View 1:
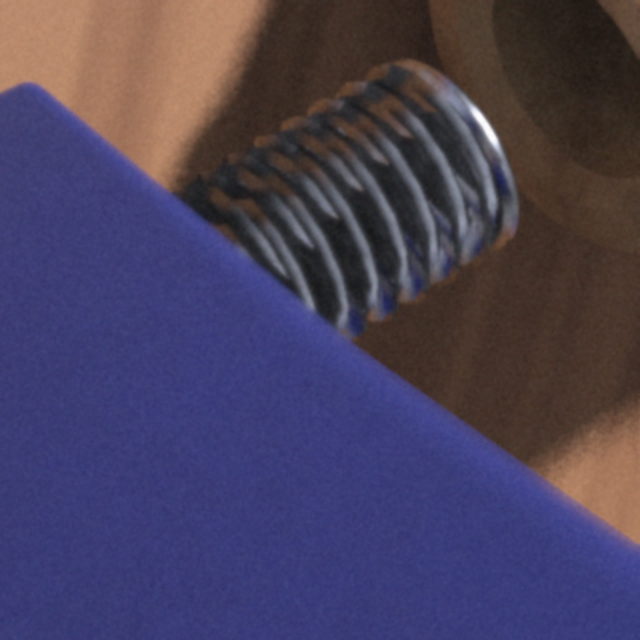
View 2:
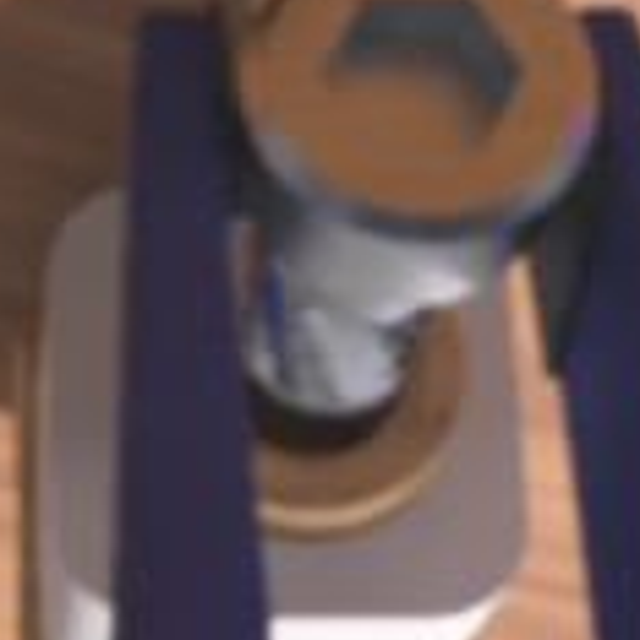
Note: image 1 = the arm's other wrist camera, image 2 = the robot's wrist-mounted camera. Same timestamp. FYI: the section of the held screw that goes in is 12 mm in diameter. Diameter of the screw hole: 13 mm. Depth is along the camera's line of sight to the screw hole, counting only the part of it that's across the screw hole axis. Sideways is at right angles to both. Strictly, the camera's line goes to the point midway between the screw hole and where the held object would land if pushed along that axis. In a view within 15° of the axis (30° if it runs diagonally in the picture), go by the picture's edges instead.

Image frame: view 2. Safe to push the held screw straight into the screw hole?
Yes. It's lined up and straight, so guide it straight in.
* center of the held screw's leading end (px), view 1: [448, 152]
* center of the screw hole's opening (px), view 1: [554, 85]
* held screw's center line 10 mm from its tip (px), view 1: [293, 247]
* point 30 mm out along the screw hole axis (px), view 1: [85, 371]
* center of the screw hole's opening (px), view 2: [313, 363]
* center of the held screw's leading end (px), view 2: [324, 330]
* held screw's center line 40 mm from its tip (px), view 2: [419, 79]
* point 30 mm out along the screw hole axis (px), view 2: [375, 200]
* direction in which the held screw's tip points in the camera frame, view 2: [0.01, 0.35, 0.94]
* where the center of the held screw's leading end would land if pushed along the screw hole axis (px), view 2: [311, 363]
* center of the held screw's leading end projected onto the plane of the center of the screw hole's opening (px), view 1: [555, 87]
